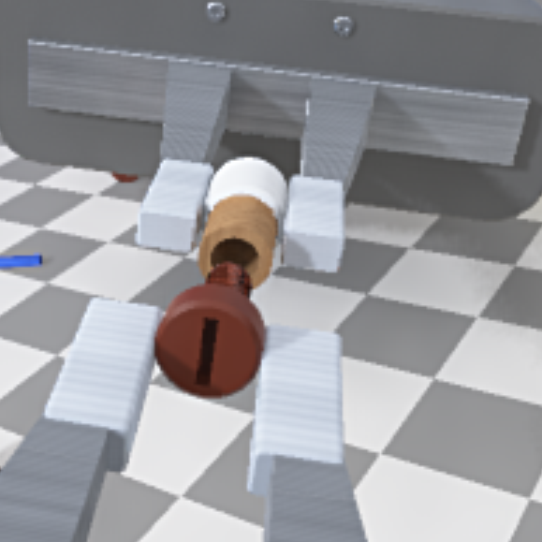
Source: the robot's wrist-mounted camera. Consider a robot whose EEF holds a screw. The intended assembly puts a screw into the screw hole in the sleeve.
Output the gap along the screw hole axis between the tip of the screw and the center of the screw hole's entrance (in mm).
13.4 mm
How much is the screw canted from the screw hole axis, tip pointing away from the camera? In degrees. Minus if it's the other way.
6
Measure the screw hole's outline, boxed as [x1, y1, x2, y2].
[210, 237, 259, 282]
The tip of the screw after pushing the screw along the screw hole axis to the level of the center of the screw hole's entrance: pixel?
(236, 249)
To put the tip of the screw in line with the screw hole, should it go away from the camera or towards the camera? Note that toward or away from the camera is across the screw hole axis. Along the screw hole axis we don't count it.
Away
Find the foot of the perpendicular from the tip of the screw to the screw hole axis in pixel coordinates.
(227, 295)
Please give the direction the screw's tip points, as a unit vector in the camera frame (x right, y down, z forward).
[0.17, -0.37, 0.91]
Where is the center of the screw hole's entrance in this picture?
(234, 260)
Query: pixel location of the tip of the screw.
(229, 284)
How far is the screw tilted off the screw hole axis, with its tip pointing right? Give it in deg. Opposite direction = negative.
2
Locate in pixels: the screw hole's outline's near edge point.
(239, 238)
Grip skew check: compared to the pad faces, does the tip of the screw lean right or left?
Right
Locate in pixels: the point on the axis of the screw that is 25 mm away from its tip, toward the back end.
(208, 347)
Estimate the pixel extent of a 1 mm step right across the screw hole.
5.6
